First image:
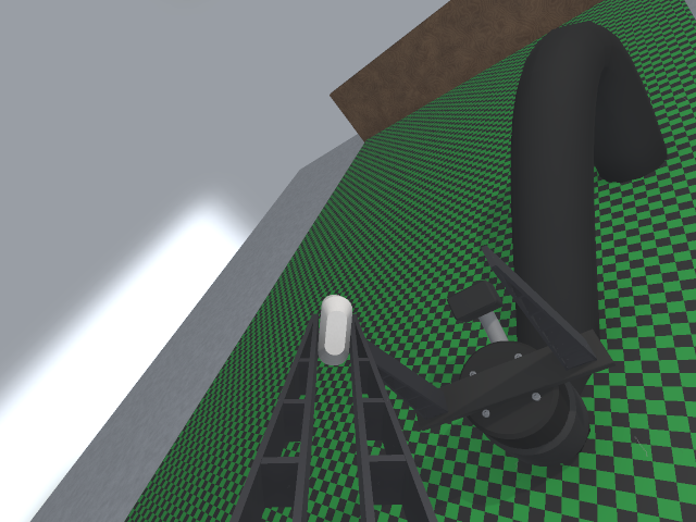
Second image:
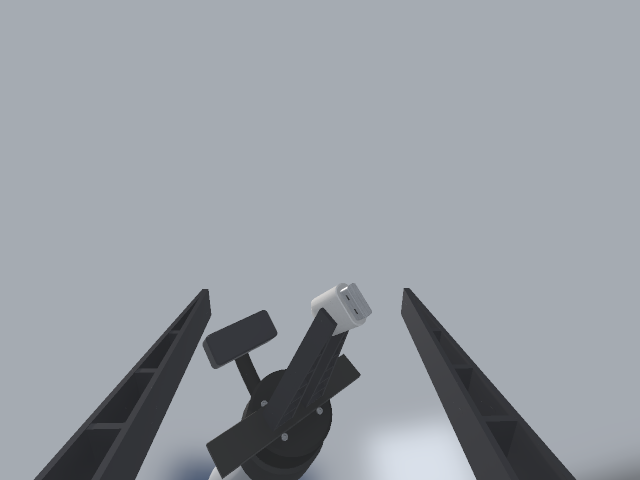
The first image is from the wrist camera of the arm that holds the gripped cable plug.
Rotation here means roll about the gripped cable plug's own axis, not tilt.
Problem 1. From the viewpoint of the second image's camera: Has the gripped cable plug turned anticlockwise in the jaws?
Yes
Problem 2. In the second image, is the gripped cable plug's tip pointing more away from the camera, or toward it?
Toward
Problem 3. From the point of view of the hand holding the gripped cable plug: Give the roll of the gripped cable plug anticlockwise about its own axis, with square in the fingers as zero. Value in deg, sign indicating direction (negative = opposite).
-5.2
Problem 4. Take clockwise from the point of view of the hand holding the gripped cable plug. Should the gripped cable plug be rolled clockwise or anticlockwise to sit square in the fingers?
Anticlockwise
